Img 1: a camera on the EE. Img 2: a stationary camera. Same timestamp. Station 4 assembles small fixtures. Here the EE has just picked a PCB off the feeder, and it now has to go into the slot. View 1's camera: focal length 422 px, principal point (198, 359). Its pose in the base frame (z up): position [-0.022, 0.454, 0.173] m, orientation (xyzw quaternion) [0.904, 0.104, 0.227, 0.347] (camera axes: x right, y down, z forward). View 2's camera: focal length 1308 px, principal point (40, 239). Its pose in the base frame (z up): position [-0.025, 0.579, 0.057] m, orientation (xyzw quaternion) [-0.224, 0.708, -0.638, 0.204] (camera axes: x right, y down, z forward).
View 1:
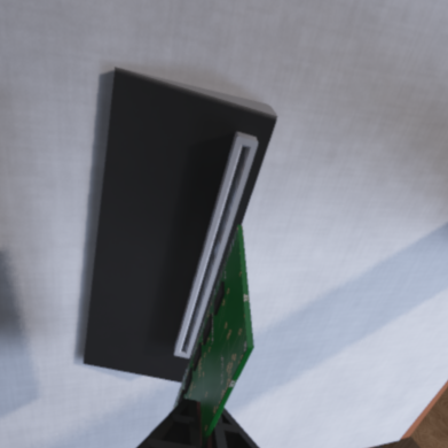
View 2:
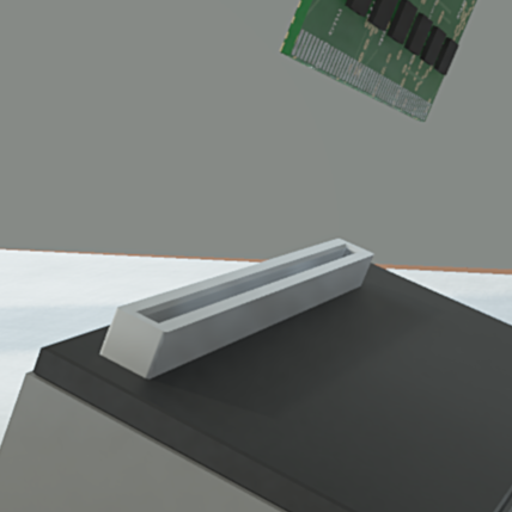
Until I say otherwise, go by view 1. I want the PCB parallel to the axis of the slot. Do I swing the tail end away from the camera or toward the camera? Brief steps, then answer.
If it were straight, the PCB would be seen about 37° from end-on
It's seen about 44° from end-on
Its tail end leans 44 - 37 = 7° away from the camera, so its leading end points toward the camera
Answer: Toward
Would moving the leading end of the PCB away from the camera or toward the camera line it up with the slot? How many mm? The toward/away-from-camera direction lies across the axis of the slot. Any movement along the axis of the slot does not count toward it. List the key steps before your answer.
View 1: leading end at (200, 335), slot at (208, 267)
View 2: leading end at (365, 94), slot at (270, 275)
Let g be the gap along the axis, d the offset away from view 1's camera, and s the offset to the right in view 1
s ≈ -3.6 mm
In view 1 it looks 25.7 mm out along the axis: 0.47 g + 0.88 d + 0.02 s = 25.7
In view 2 it looks 34.3 mm out along the axis: 0.97 g + 0.24 d = 34.3
Solving: g = 32.4 mm, d = 12.0 mm
Answer: Toward, 12.0 mm
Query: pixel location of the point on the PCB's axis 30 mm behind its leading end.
(198, 396)
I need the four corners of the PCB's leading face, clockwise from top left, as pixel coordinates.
(235, 231), (240, 232), (177, 404), (173, 404)
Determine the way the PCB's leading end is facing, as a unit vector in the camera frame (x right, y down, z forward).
[0.02, -0.73, 0.68]
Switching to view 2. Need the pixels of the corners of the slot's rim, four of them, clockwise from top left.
(146, 311), (344, 245), (355, 250), (162, 318)
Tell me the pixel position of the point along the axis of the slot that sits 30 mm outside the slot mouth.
(337, 107)
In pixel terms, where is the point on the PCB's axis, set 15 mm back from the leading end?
(401, 10)
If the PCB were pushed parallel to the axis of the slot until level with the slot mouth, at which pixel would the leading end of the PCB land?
(296, 268)
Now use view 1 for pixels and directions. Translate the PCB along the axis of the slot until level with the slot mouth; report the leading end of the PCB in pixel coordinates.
(200, 291)
